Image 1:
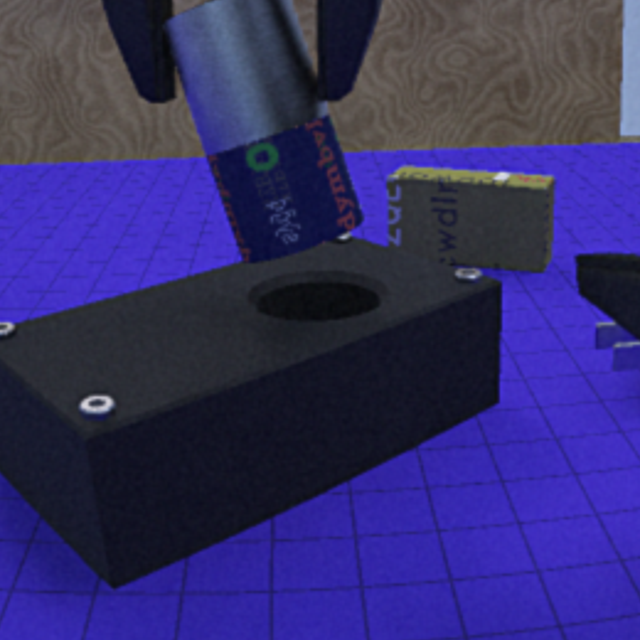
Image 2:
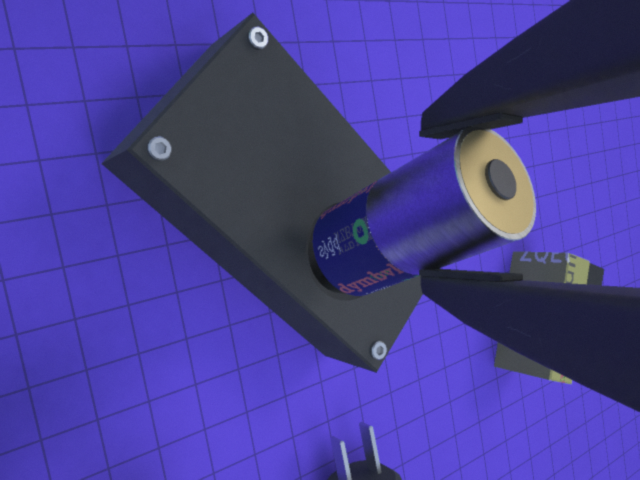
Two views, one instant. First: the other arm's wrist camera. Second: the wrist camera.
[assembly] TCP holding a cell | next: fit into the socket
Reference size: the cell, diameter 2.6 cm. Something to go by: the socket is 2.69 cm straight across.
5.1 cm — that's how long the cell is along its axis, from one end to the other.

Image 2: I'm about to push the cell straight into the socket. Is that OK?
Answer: Not yet. Tilt the cell's back end 18° toward the bottom of the picture and 4° toward the viewer, pivoting on its tip. Move the cell 10.2 mm away from the viewer. Then push it straight in.
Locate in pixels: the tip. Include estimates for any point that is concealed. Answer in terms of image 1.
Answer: (304, 241)
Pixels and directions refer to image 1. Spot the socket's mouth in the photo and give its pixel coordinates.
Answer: (318, 294)
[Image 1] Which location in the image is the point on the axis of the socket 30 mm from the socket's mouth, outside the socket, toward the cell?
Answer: (313, 157)
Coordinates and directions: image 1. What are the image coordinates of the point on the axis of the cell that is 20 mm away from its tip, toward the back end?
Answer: (271, 146)
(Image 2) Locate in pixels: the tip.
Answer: (350, 250)
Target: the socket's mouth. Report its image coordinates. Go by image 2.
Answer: (348, 250)
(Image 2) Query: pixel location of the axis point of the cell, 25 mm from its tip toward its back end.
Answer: (413, 220)
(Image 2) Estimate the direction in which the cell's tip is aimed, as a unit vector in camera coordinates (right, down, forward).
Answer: [-0.57, 0.31, 0.76]
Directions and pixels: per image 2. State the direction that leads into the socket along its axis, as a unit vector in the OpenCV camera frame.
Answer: [-0.53, 0.00, 0.85]
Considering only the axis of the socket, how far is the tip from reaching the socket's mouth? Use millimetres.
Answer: 15.2 mm
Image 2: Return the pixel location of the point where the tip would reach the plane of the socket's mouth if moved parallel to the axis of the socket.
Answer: (320, 249)
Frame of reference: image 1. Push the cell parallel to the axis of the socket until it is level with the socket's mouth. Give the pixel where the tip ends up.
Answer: (307, 311)
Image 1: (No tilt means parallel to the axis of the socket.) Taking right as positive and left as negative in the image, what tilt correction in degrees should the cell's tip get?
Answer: -17°
